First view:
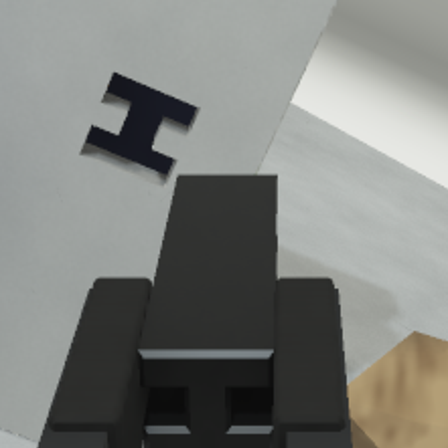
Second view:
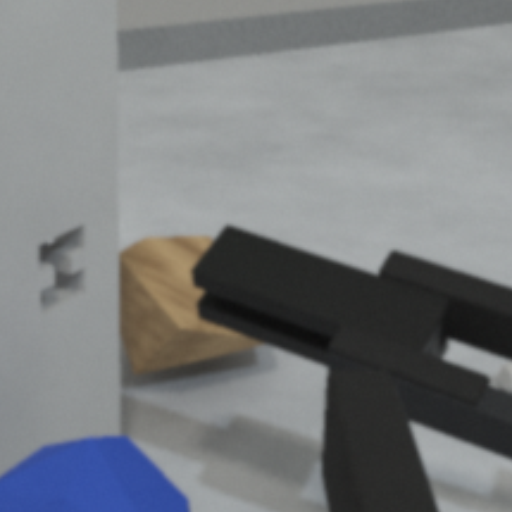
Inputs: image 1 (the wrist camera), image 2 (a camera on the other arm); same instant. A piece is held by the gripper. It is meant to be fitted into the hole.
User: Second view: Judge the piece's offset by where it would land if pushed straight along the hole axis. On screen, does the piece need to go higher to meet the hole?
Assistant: No
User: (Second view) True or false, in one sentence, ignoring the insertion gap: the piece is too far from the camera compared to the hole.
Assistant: True, it is too far from the camera.
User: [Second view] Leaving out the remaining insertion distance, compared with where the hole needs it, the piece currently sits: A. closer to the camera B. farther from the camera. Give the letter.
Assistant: B
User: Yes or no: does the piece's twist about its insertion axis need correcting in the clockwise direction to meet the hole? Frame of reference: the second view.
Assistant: Yes
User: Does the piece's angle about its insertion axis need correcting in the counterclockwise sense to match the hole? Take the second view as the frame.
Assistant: No.
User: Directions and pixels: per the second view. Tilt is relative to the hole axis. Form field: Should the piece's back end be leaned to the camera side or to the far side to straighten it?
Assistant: The back end should be leaned 3° to the camera side.
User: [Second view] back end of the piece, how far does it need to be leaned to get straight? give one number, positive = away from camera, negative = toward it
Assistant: -3°
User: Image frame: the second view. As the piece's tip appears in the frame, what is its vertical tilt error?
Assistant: Tip tilted up
